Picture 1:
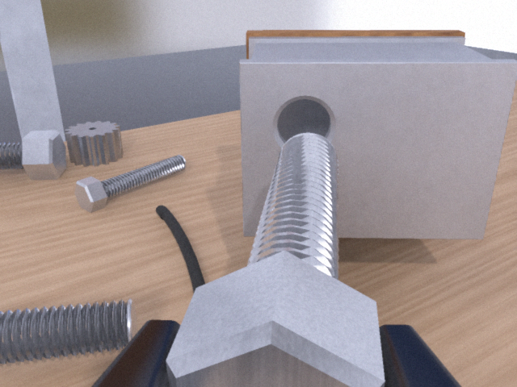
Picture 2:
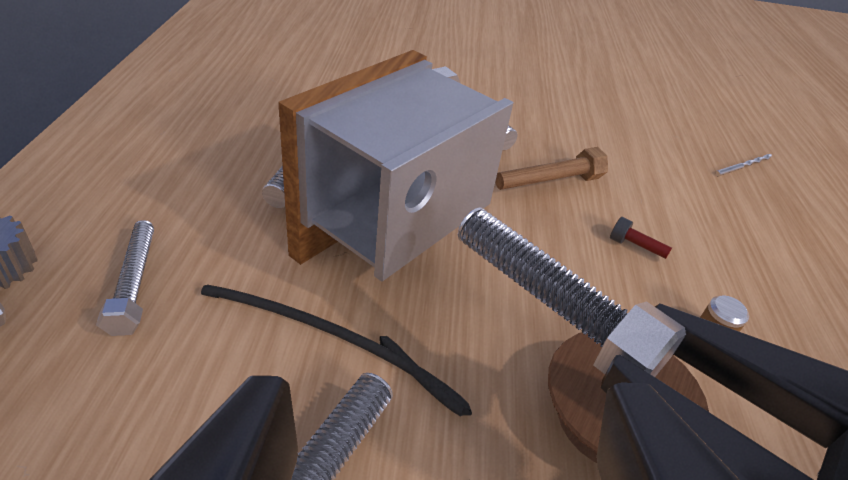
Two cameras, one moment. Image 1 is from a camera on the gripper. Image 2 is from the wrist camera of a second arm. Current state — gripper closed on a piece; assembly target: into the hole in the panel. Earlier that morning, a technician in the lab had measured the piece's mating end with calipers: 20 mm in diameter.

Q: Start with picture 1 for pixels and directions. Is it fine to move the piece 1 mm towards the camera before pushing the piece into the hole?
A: Not yet. Swing the piece's back end 6° right, pivoting on its tip. Then make that move, and slide it straight in.
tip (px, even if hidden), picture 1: (308, 159)
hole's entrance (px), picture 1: (304, 127)
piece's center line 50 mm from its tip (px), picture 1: (297, 234)
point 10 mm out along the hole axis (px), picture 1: (305, 135)
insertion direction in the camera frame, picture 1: [0.04, -0.43, 0.90]
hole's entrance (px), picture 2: (421, 191)
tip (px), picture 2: (470, 223)
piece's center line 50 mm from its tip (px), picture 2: (551, 282)
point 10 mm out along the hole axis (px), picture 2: (435, 200)
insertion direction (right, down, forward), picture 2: [-0.75, -0.49, 0.43]
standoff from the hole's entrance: 33 mm
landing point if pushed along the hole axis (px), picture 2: (420, 193)
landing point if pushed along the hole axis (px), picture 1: (304, 129)

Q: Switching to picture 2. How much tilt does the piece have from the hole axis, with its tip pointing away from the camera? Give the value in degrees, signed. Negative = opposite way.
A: 4

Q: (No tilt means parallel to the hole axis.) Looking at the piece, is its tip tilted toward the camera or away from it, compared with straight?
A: away

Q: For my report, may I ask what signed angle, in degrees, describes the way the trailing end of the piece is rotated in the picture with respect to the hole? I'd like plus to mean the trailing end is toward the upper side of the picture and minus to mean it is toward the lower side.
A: -4°

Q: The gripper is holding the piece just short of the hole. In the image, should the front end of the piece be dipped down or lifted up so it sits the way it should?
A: down
